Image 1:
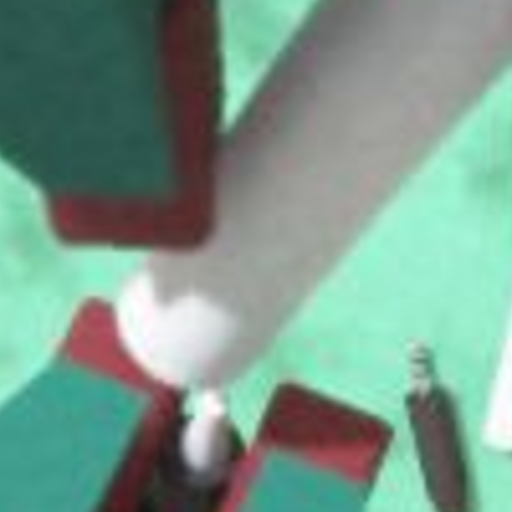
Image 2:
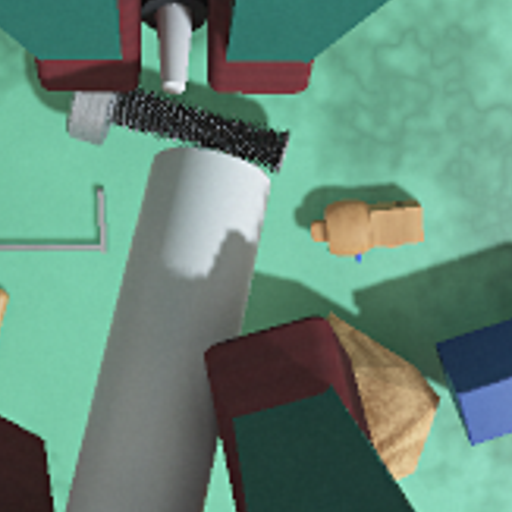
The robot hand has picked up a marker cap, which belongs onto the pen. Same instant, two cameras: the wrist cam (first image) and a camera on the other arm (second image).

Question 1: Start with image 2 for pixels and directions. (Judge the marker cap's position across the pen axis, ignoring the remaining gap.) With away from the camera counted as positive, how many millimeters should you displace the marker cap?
-1.0 mm
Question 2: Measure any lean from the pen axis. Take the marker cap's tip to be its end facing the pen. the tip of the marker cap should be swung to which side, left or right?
left
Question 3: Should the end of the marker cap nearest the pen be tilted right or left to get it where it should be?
left
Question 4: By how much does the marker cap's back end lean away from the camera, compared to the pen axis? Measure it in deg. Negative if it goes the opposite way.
5
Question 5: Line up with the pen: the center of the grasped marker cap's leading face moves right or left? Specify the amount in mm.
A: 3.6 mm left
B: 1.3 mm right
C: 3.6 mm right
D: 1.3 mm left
A
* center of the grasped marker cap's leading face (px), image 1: [189, 323]
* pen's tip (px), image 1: [216, 402]
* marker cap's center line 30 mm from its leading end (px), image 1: [358, 100]
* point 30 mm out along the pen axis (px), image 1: [271, 194]
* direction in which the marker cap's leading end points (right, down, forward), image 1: [-0.50, 0.54, 0.68]
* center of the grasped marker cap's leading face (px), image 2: [212, 172]
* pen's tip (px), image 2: [173, 87]
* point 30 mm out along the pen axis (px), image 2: [173, 396]
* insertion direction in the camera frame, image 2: [-0.04, -0.83, 0.56]
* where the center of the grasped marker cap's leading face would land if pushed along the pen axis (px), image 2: [210, 93]
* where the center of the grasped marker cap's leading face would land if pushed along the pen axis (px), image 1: [178, 374]
